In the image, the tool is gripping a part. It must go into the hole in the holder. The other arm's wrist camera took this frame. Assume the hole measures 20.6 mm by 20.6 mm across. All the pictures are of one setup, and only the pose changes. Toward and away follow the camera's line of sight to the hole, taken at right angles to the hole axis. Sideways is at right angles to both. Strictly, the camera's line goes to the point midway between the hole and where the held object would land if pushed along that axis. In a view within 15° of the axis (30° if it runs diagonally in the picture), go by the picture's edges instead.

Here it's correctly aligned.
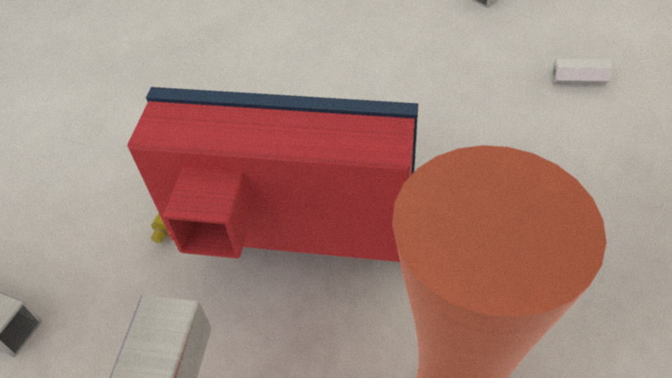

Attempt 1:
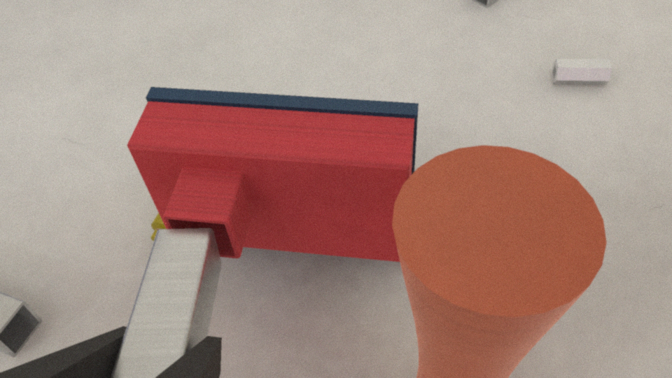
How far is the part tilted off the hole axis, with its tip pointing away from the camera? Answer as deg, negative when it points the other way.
12
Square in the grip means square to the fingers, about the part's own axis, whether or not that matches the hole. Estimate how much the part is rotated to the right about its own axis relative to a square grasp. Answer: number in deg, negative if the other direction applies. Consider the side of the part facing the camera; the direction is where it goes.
-1
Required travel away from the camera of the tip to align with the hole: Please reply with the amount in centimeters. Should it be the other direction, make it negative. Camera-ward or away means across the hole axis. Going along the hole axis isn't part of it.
-0.32
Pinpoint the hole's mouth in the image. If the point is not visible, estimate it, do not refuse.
(202, 238)
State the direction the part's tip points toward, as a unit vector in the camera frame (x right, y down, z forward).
[0.01, -0.66, 0.75]

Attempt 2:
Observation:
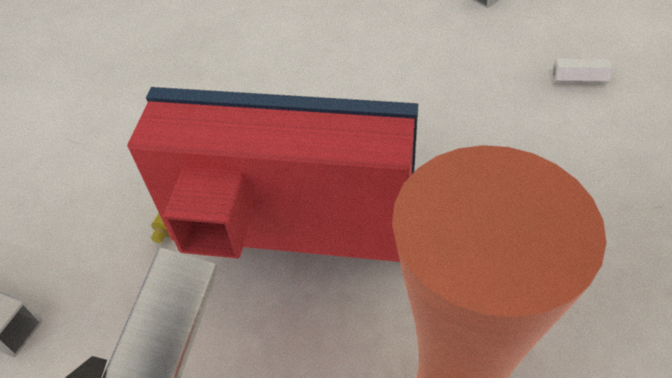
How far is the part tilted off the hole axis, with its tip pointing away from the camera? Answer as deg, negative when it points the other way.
-3
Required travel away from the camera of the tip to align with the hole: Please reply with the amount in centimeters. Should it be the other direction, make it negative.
0.40
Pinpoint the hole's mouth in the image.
(202, 238)
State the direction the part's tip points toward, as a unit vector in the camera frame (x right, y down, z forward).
[0.19, -0.79, 0.58]

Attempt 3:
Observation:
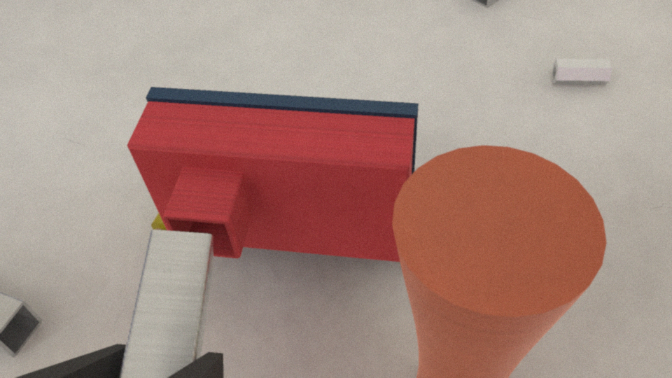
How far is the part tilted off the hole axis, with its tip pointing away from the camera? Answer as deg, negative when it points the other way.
4
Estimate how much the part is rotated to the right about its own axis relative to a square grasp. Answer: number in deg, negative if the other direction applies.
18
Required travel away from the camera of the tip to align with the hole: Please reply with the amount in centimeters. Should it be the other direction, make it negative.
0.93
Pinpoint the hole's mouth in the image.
(202, 238)
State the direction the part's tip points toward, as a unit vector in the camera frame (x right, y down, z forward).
[-0.02, -0.78, 0.63]

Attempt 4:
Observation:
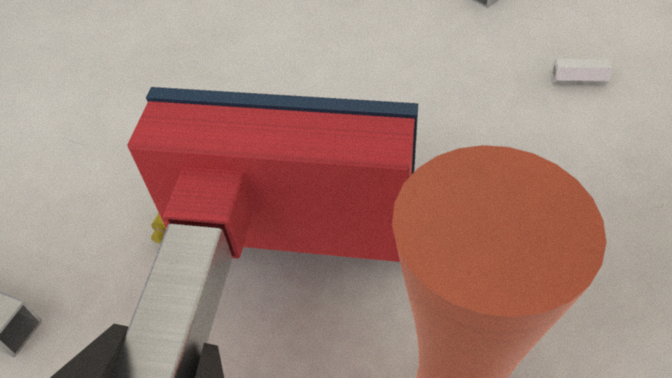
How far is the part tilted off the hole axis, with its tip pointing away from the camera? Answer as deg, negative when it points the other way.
0
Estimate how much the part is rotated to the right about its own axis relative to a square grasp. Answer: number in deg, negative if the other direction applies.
-19
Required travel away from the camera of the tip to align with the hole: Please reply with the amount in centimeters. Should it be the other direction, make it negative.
0.00
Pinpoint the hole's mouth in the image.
(202, 238)
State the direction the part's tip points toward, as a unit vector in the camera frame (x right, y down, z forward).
[0.14, -0.78, 0.61]

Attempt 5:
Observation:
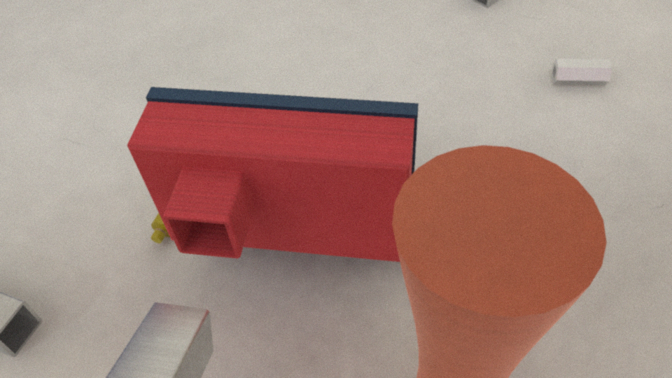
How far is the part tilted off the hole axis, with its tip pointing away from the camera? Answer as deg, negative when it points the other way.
21
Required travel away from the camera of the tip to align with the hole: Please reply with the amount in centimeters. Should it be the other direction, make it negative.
-0.87
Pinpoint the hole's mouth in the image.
(202, 238)
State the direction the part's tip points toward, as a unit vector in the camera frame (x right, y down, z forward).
[0.15, -0.48, 0.86]

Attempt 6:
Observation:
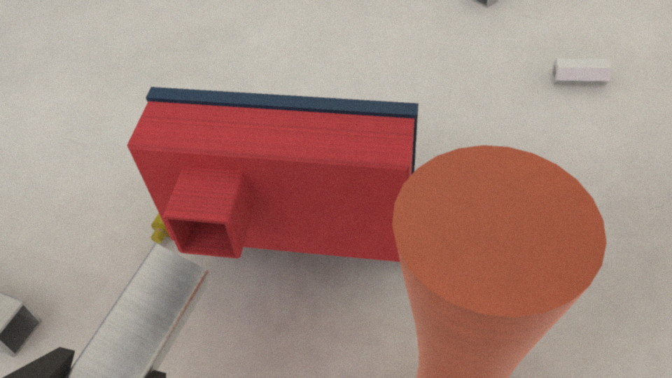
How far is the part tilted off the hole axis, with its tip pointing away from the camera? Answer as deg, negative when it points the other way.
-11
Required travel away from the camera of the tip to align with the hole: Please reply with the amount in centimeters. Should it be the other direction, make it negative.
0.50
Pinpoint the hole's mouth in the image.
(202, 238)
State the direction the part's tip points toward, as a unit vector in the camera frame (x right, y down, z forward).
[0.41, -0.78, 0.48]
